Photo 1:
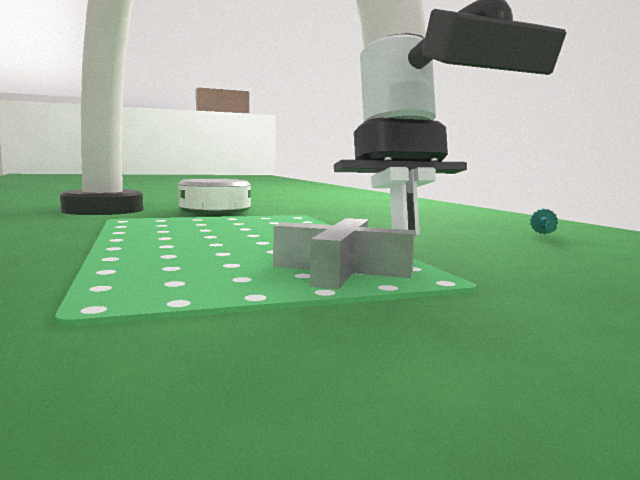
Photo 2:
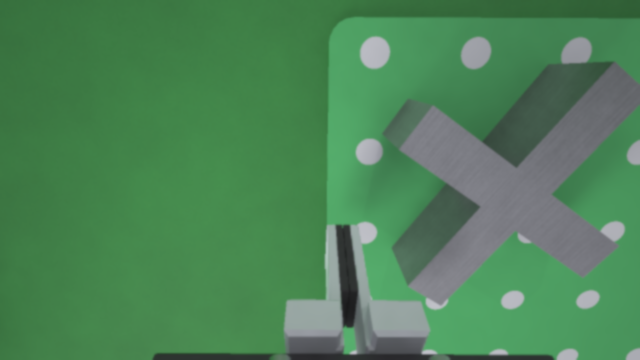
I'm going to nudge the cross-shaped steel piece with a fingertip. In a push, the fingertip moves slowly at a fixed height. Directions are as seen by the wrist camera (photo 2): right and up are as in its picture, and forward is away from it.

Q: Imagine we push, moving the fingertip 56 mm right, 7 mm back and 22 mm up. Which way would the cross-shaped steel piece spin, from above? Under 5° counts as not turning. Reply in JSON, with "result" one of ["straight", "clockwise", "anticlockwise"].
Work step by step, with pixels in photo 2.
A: The push goes from (341, 242) to (500, 184).
In photo 2, it goes mostly right.
The center of mass is at (493, 186). Projected to the push's height, it's at (497, 188).
The push's line passes through the center of mass.
Pushing right, through the center of mass, slides it with almost no turn.
Answer: {"result": "straight"}

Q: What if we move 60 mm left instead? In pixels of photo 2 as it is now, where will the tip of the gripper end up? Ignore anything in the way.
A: (182, 242)

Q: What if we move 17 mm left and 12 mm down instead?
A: (297, 275)

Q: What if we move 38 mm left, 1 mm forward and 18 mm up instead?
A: (241, 193)

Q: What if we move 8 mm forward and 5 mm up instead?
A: (339, 225)

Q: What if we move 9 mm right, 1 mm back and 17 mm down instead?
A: (364, 288)
